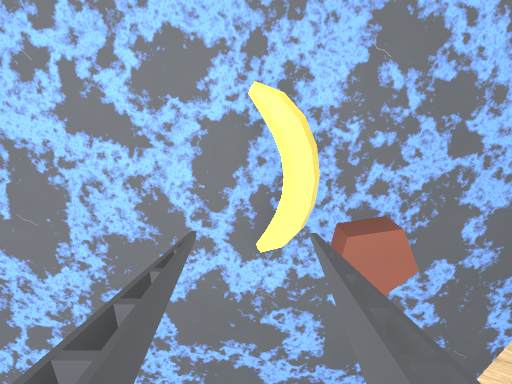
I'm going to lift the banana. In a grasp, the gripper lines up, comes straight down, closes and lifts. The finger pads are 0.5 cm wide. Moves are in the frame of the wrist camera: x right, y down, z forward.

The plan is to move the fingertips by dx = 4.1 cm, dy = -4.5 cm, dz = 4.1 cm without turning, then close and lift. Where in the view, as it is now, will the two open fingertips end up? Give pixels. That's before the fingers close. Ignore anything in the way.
(254, 174) and (346, 176)

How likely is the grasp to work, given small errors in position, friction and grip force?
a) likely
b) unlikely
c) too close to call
a
